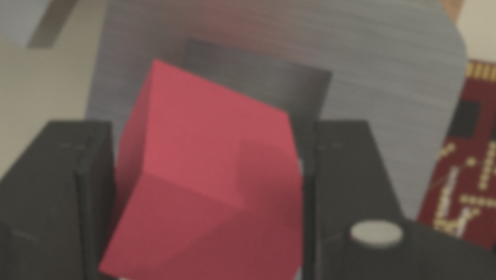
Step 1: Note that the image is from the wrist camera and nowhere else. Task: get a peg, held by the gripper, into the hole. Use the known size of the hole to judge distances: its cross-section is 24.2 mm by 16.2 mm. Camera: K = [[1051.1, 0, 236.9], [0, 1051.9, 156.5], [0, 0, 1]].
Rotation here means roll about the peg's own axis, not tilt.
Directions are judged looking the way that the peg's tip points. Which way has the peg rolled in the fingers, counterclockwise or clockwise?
Clockwise
